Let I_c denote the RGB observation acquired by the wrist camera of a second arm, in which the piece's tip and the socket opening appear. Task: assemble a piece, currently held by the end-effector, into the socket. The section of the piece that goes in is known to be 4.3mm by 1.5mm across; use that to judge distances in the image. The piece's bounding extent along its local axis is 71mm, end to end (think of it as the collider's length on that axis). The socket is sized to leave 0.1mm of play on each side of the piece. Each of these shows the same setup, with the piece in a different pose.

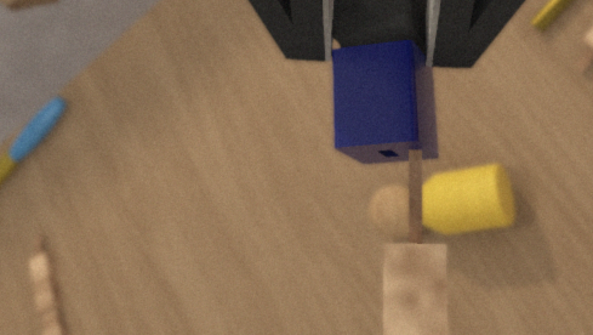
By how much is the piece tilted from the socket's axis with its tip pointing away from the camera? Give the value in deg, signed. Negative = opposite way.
1
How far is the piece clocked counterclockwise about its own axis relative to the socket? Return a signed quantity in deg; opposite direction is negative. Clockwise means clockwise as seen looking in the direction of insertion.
-12
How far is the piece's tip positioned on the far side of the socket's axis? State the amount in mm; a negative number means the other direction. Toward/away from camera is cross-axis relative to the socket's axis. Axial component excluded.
-0.6
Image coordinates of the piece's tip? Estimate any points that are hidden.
[415, 153]
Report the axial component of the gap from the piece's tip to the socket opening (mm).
0.2 mm

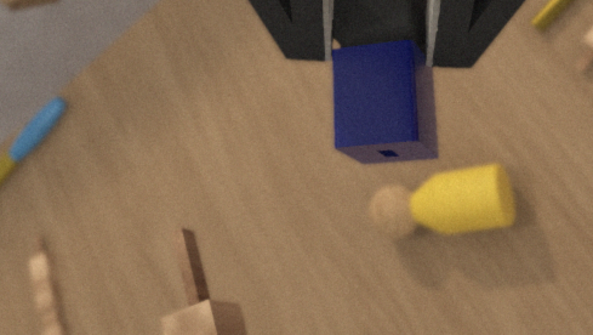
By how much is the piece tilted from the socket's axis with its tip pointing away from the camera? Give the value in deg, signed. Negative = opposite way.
8
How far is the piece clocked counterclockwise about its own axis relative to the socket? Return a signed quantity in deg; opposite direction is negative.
-4
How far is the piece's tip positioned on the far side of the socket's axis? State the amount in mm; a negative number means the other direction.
19.6
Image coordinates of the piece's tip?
[182, 230]
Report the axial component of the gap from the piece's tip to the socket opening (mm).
6.6 mm

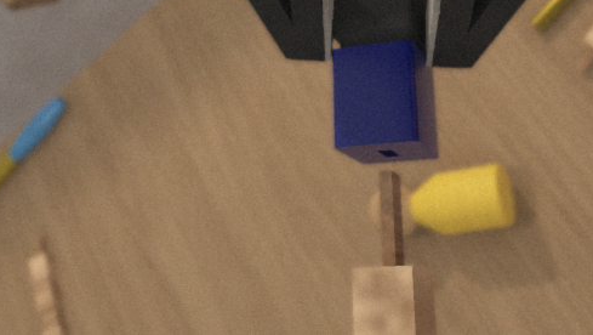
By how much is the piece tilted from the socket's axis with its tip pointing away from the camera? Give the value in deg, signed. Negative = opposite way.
0
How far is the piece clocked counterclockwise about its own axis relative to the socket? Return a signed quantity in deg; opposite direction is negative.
0
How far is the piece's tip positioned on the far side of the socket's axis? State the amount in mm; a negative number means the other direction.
0.0
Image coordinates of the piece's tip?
[389, 172]
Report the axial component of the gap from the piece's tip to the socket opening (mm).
2.3 mm

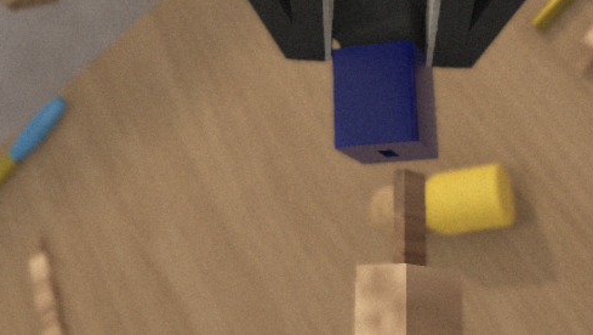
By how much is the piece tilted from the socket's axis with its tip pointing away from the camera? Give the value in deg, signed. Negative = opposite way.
2
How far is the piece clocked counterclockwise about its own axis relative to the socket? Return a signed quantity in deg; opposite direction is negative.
22
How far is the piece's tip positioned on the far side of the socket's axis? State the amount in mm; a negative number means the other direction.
-1.0
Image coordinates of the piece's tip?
[409, 171]
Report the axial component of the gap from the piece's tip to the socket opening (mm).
2.4 mm

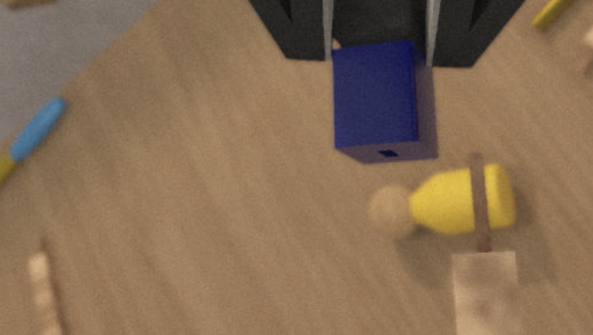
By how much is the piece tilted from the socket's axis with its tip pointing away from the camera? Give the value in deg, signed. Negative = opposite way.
-3
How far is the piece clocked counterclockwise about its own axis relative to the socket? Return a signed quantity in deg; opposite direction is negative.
-6
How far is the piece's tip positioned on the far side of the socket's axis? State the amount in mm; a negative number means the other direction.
-1.9
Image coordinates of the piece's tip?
[475, 154]
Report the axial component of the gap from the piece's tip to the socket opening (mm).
0.9 mm

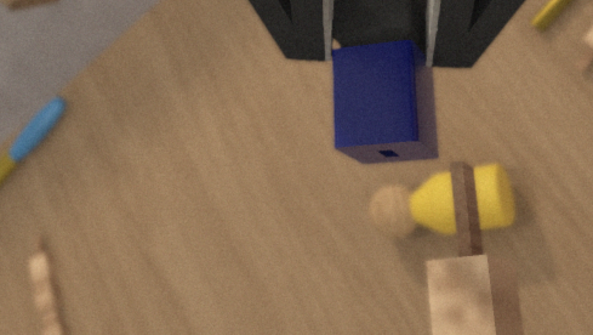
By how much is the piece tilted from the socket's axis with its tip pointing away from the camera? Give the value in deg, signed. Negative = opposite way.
3
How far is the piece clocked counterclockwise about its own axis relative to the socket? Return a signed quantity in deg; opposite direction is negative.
8
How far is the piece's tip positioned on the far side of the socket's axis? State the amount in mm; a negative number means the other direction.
-1.7
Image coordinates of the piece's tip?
[461, 164]
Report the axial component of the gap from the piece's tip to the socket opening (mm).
1.9 mm

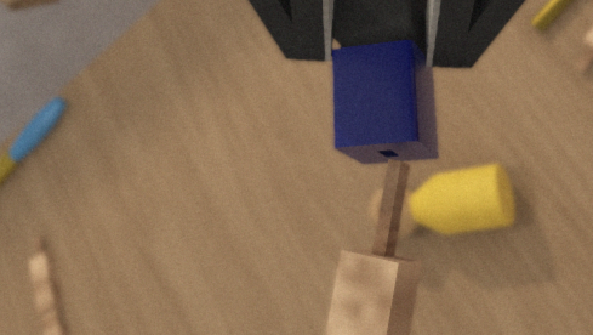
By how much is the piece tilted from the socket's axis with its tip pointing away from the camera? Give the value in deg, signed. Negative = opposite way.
-8
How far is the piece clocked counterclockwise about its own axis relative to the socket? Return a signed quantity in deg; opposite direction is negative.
1
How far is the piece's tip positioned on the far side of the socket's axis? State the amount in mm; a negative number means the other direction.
-0.8
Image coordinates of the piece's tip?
[399, 161]
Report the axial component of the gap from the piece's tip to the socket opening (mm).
1.1 mm

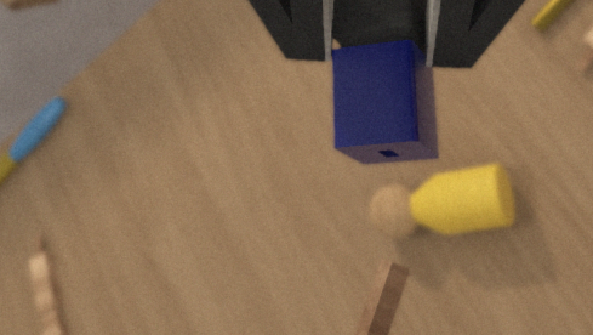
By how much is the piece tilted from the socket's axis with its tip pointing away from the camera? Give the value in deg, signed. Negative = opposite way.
-2
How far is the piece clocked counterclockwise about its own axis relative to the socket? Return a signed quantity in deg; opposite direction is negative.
17
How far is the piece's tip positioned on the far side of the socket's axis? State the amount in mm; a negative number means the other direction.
1.2
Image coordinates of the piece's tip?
[396, 263]
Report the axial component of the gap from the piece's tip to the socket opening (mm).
12.4 mm
